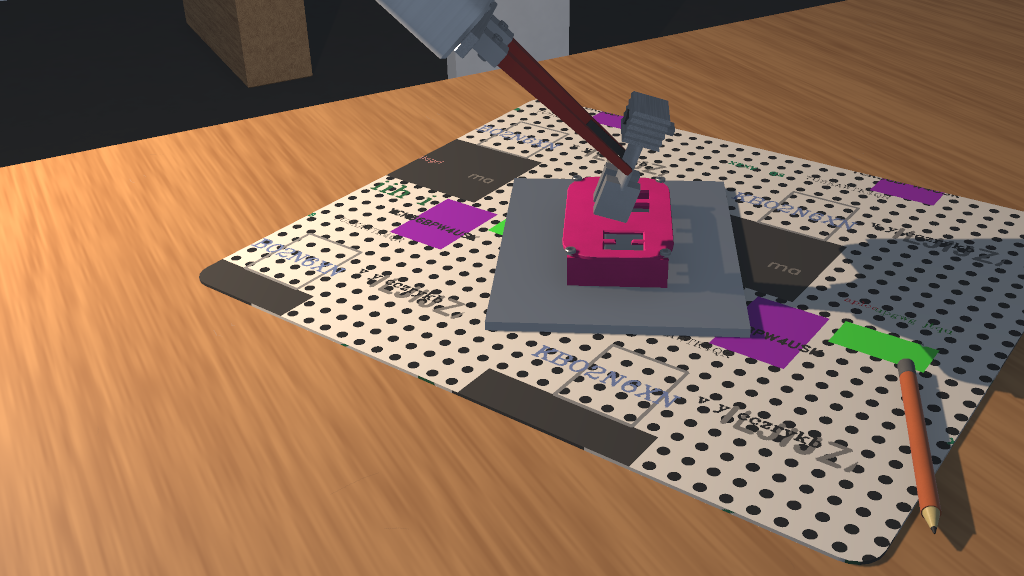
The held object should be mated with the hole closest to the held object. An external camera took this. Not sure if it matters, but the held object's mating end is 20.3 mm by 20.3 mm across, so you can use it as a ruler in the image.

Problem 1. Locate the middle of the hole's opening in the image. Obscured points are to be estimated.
(623, 240)

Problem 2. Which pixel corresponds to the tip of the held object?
(609, 209)

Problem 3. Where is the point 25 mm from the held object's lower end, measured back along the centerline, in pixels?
(623, 174)

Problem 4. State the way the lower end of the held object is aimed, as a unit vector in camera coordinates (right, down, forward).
[-0.27, 0.75, 0.60]

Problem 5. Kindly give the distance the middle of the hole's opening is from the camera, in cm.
66.2 cm

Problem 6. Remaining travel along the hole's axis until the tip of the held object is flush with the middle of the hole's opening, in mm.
23 mm

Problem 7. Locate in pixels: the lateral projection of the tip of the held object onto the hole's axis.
(624, 205)

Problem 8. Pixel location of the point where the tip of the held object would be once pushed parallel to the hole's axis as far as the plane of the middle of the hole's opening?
(608, 244)

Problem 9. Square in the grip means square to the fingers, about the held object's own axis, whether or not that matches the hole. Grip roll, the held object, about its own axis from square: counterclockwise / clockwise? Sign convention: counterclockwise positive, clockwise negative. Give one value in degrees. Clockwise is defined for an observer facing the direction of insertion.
4.6

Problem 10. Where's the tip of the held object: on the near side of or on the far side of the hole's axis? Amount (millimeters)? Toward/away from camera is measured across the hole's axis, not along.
6 mm to the near side

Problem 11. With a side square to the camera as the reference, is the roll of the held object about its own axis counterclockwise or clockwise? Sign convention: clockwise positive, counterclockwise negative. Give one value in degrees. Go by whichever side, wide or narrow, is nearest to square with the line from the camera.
-12.7

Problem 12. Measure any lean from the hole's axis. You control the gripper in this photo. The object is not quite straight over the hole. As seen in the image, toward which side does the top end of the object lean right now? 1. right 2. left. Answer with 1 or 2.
1

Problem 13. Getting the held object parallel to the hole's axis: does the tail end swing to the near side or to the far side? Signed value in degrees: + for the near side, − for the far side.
-6.9

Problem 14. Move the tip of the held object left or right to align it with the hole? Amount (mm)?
9 mm right

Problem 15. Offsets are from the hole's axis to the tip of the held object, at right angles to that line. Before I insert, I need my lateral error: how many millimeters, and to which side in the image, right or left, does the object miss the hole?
9 mm, left
